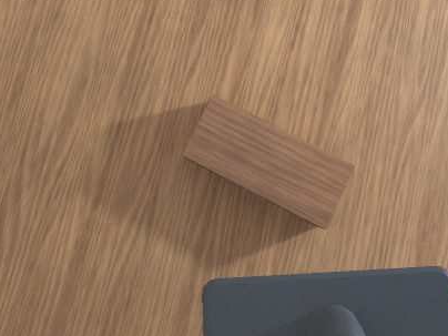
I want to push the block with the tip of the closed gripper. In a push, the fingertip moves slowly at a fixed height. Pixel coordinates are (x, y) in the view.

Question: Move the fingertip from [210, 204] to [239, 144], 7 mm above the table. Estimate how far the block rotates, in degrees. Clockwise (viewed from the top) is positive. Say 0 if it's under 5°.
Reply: 27
